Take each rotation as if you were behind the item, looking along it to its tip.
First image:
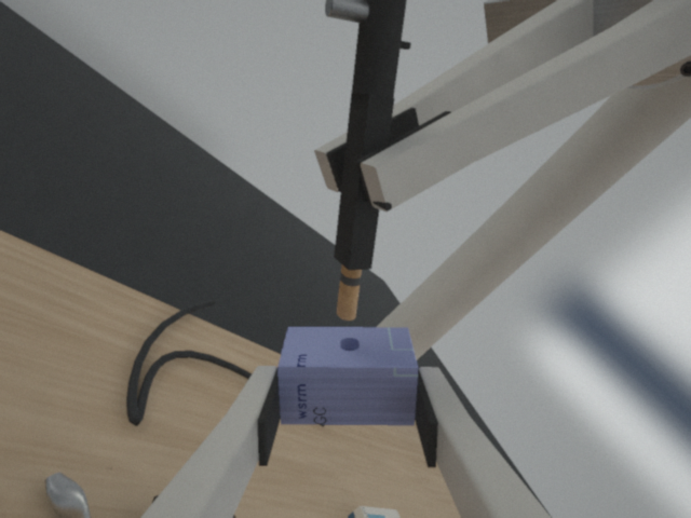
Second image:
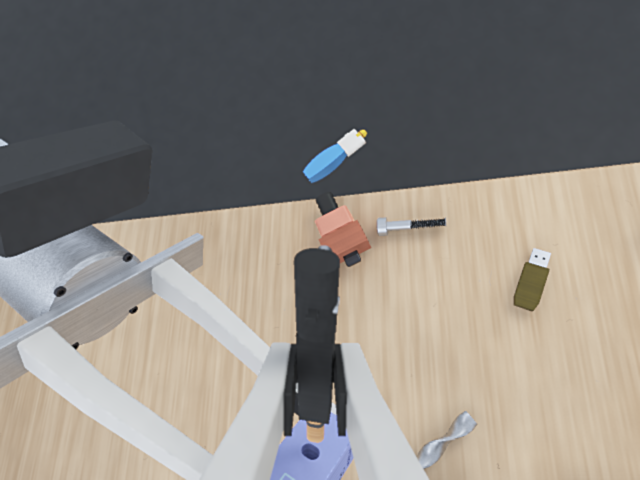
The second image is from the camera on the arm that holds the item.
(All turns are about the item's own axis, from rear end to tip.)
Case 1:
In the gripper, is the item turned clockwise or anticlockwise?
Clockwise
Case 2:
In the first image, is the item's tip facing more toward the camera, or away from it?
Away
